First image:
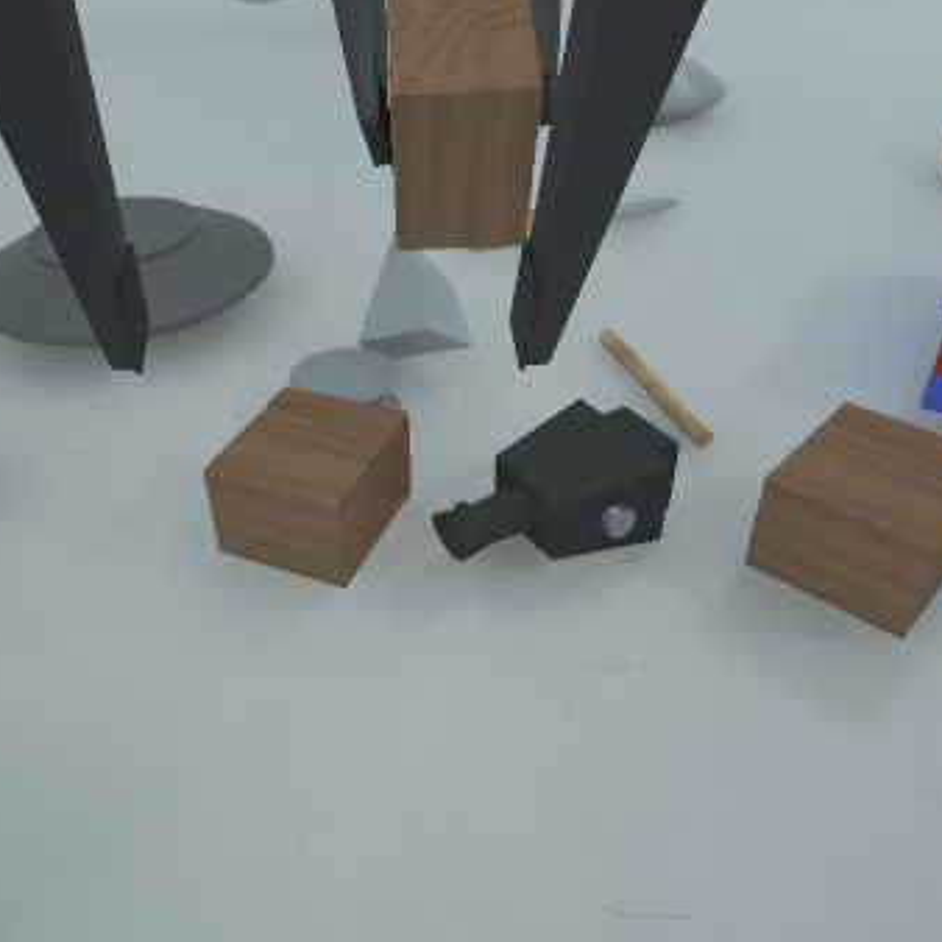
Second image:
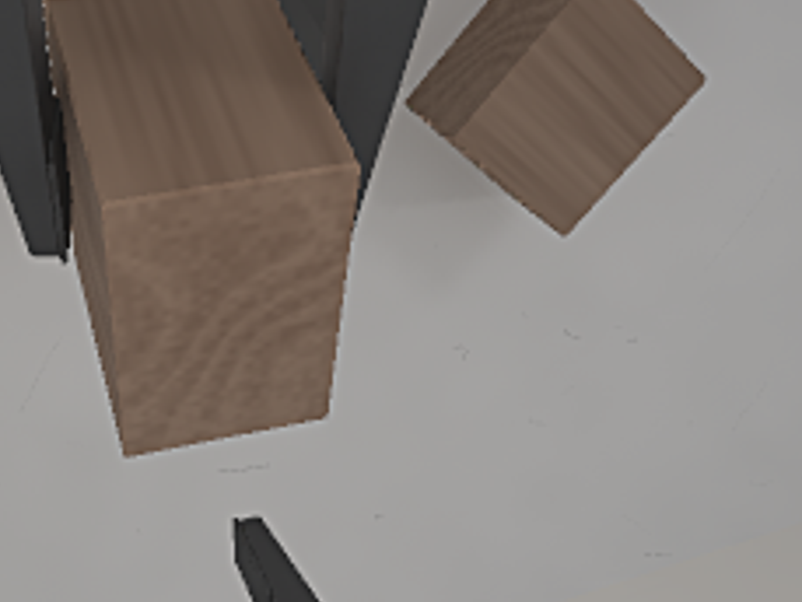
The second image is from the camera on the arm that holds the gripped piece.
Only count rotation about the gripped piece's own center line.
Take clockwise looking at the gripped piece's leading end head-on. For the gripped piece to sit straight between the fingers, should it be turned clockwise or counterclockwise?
counterclockwise

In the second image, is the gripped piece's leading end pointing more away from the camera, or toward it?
away

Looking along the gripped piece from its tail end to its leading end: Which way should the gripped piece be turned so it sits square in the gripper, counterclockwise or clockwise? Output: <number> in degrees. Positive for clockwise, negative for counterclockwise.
12.7
